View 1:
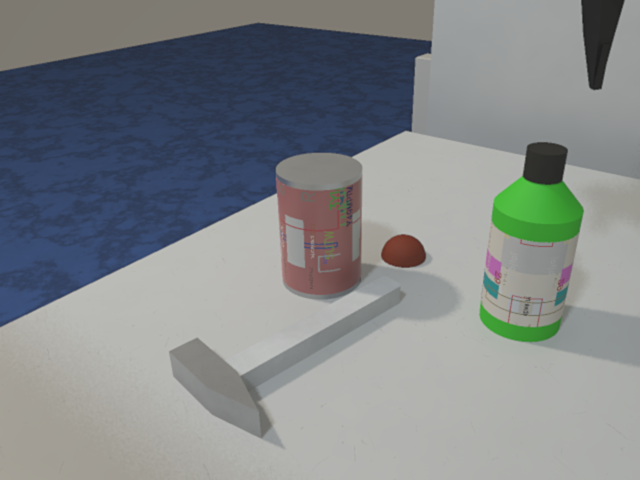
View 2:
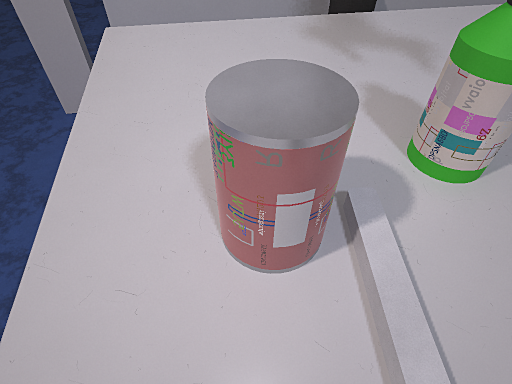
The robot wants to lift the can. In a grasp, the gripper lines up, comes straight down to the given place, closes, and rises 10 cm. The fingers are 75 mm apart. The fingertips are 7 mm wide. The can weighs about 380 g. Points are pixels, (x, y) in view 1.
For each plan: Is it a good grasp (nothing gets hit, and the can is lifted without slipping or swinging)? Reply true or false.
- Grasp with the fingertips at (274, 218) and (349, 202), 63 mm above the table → true
